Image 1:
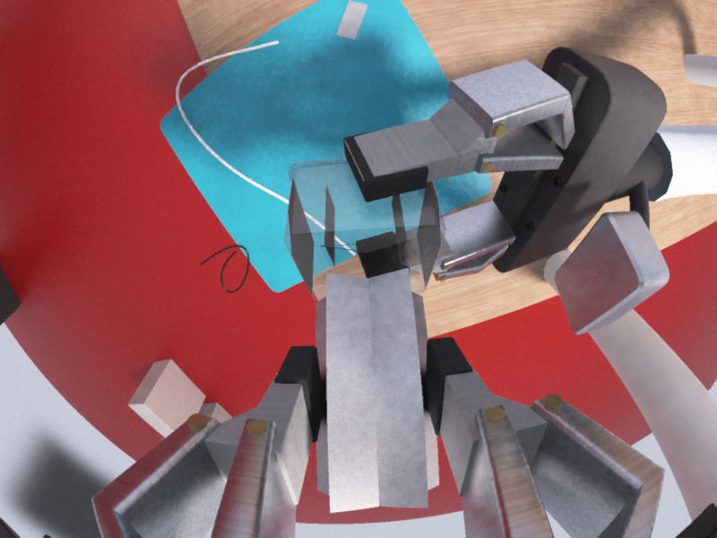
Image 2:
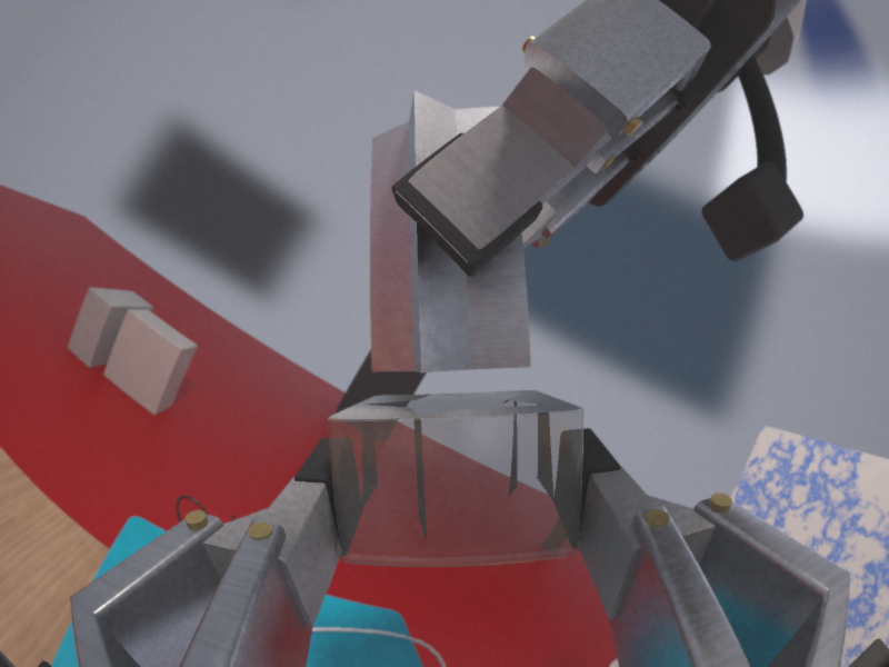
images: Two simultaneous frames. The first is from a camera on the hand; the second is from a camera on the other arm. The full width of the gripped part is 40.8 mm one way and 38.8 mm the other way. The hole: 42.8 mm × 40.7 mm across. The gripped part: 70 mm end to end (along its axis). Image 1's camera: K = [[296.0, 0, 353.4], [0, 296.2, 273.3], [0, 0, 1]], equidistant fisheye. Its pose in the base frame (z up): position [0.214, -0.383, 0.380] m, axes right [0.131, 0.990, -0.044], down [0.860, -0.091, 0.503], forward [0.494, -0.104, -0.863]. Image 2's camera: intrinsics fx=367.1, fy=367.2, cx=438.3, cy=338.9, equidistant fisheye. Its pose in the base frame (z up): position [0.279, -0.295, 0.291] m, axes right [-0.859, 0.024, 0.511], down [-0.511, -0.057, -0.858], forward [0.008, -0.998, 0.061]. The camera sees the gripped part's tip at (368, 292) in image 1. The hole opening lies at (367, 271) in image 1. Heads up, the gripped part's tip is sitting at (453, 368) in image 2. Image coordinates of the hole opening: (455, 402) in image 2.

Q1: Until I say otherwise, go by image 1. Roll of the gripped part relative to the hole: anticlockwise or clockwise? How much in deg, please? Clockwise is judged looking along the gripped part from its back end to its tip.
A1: 0°
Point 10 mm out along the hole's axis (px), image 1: (368, 296)
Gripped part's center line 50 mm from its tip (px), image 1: (376, 437)
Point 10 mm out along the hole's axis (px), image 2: (453, 363)
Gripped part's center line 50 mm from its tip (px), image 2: (446, 188)
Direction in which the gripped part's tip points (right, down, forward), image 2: [0.04, 1.00, -0.06]
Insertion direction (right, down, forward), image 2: [0.04, 1.00, -0.06]
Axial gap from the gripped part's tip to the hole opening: 8.6 mm
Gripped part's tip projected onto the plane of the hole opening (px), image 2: (455, 402)
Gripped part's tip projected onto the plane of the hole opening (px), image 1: (367, 271)
